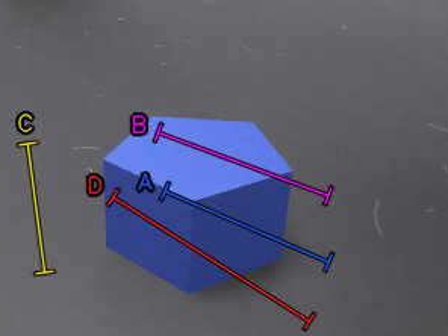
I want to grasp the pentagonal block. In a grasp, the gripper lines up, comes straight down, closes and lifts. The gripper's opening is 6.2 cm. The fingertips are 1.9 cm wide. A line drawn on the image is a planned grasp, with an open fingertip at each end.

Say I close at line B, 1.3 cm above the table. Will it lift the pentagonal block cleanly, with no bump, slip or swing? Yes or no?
No
